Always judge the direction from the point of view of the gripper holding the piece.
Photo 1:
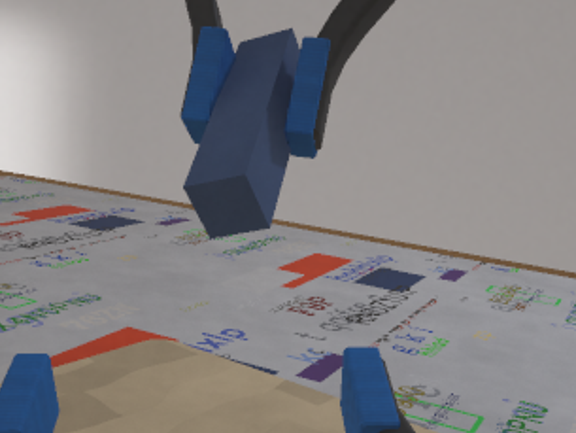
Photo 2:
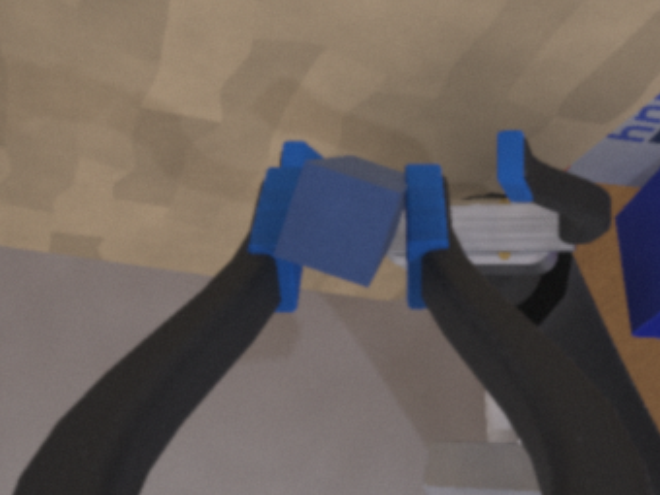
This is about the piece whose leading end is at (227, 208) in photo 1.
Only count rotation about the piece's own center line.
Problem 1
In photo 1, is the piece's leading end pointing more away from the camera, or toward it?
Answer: Toward
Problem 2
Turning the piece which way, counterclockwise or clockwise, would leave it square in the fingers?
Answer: Counterclockwise
